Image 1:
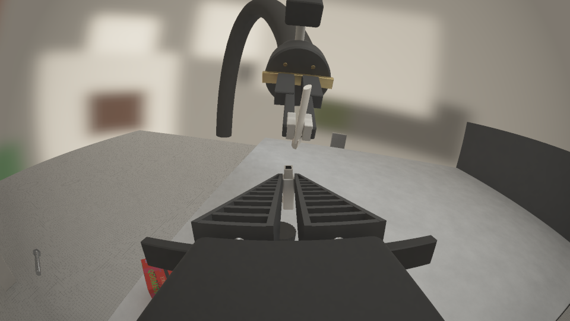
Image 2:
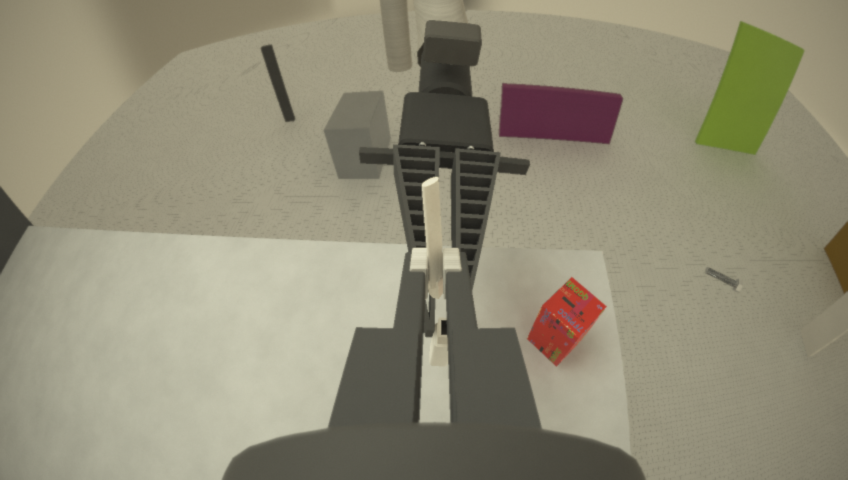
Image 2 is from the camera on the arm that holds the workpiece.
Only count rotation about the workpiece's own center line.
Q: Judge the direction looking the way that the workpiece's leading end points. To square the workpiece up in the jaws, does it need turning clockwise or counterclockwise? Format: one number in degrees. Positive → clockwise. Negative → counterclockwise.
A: -25
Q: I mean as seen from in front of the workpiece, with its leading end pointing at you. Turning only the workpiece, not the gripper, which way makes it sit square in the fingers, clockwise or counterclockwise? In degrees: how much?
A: 25° clockwise
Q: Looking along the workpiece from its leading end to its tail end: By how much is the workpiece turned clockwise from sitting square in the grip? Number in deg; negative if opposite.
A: -25
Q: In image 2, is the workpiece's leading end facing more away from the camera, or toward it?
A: away
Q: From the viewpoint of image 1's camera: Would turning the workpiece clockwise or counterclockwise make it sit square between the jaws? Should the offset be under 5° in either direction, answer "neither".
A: counterclockwise
